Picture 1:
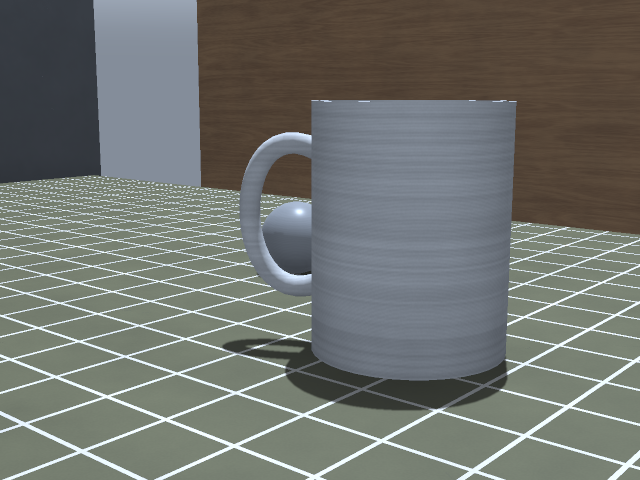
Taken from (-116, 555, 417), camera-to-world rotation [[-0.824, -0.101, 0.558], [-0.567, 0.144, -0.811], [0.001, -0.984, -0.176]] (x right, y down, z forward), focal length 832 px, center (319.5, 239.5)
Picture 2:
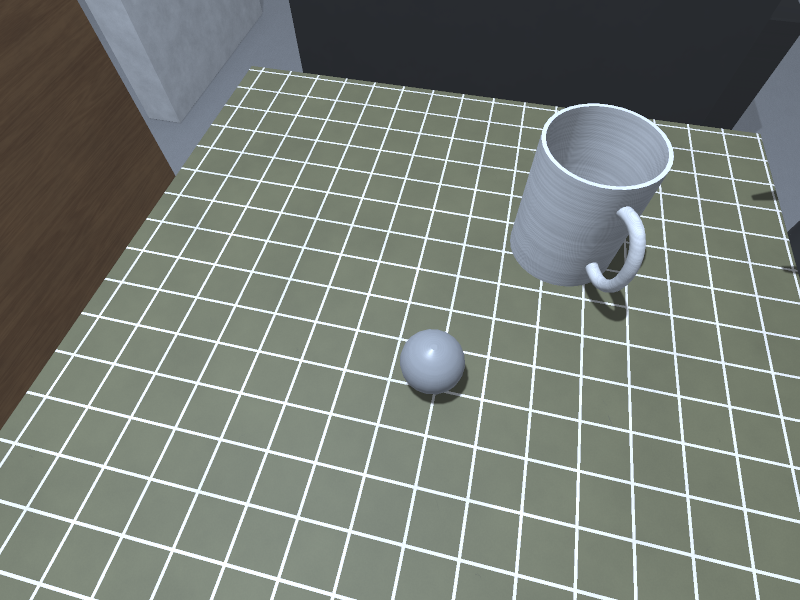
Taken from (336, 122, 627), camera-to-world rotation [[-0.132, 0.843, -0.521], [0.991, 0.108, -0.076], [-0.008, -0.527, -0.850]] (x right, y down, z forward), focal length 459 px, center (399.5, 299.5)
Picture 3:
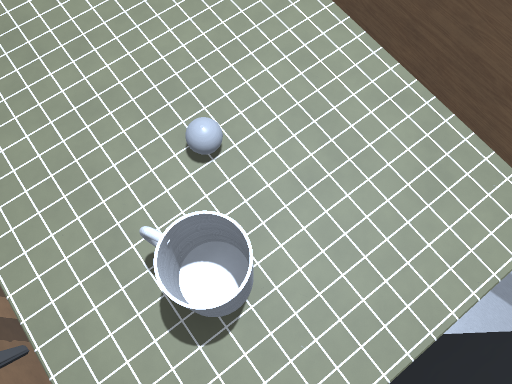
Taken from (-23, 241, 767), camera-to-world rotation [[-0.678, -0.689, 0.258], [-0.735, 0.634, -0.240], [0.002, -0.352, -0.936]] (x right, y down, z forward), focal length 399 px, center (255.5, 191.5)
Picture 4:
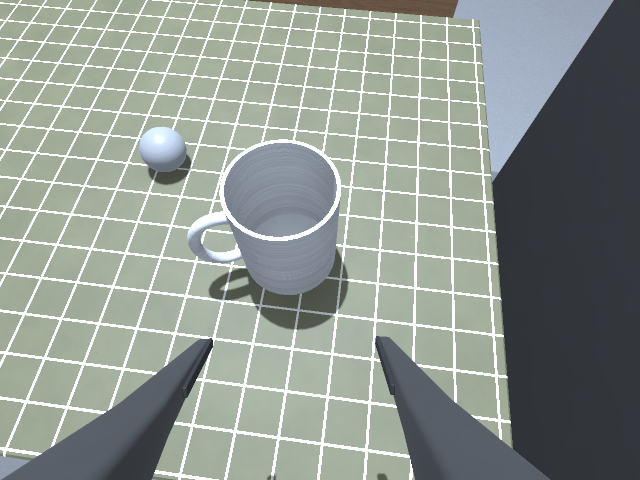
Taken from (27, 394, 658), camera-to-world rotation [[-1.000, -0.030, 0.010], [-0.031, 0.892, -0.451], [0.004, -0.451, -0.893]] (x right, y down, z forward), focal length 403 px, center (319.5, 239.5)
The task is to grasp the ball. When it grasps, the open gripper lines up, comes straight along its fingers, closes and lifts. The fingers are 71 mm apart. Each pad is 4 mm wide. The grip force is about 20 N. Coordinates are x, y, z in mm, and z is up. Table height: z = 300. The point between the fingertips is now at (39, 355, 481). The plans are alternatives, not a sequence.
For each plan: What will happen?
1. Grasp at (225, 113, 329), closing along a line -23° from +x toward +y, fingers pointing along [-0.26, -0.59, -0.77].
A finger hits the ball on the way in.
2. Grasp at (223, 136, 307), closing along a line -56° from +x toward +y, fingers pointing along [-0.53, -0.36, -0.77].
The fingers miss it, and close on air.
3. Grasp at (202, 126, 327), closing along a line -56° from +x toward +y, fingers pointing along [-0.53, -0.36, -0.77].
It's held firmly, and lifts cleanly.
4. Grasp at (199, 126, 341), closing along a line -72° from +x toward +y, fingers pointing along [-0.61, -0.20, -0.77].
It slips out of the fingers as they lift.
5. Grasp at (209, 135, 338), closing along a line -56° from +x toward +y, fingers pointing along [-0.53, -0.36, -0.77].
It slips out as the fingers close.
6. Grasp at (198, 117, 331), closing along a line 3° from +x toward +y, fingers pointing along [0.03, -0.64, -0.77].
It's held firmly, and lifts cleanly.
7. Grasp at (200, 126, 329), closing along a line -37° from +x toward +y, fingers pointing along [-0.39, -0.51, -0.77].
It's held firmly, and lifts cleanly.
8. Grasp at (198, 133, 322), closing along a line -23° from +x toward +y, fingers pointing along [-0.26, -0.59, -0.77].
It's held firmly, and lifts cleanly.
